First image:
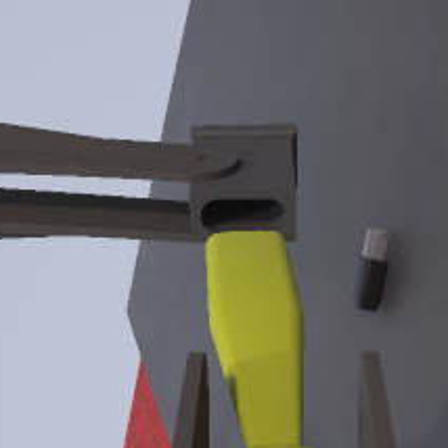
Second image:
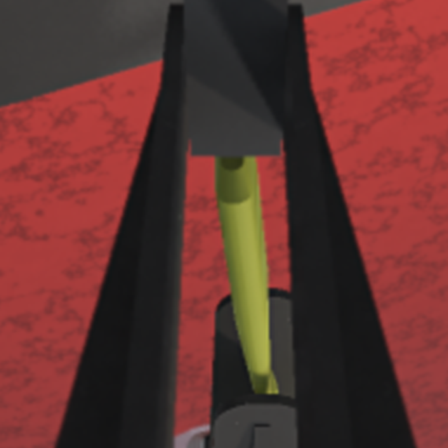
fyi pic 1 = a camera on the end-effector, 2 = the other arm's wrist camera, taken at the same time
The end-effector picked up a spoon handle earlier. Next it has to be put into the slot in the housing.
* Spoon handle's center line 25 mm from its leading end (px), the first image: [251, 282]
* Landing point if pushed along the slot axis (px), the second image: [232, 91]

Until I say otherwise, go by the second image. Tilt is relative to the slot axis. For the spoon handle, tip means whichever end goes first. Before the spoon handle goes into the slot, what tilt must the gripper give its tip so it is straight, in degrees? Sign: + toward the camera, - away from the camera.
-3°

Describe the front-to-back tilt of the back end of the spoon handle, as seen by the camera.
Leaning away from the camera

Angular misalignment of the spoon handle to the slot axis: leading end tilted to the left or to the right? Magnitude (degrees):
Left, 4 degrees

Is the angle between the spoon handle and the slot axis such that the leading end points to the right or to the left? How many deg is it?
Left, 4 degrees
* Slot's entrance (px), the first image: [243, 215]
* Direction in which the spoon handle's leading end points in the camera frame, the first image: [-0.08, -0.48, 0.87]
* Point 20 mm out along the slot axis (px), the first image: [242, 253]
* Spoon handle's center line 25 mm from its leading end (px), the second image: [243, 234]
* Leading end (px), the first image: [245, 239]
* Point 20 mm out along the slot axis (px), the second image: [235, 181]

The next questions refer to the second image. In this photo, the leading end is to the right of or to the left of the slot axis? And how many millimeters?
Left, 0.5 mm
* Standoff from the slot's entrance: 11.6 mm
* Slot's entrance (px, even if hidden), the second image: [235, 94]
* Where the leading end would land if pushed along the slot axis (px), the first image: [245, 218]
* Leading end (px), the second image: [232, 143]
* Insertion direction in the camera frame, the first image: [-0.03, -0.54, 0.84]

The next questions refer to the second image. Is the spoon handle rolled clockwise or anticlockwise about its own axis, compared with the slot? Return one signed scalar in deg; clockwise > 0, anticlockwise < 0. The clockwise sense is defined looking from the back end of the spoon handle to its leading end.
0

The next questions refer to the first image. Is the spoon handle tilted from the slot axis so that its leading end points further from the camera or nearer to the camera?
Further
